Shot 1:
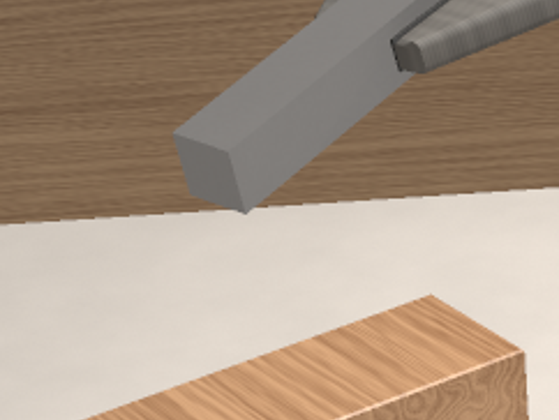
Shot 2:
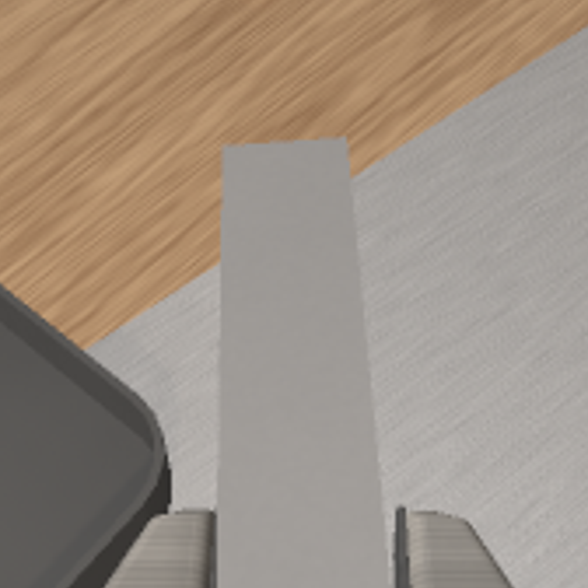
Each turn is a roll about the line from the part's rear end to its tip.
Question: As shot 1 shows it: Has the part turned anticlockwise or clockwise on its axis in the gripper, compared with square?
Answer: Clockwise
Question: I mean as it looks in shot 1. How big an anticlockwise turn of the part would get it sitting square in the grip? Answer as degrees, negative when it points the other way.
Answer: 4
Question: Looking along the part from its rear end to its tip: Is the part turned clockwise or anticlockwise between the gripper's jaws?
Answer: Anticlockwise
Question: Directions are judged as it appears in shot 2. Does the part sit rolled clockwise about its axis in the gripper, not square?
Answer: No
